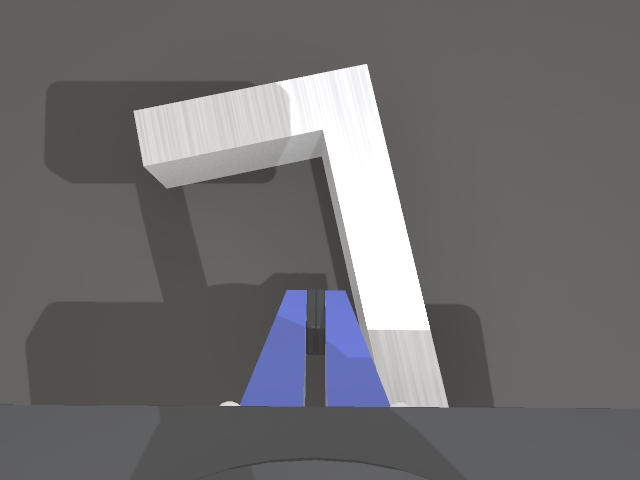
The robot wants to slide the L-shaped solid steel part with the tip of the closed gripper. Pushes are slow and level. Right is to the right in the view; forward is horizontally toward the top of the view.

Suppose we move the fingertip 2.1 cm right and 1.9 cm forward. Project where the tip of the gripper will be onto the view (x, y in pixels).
(386, 238)

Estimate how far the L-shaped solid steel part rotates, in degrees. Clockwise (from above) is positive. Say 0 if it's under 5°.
-21
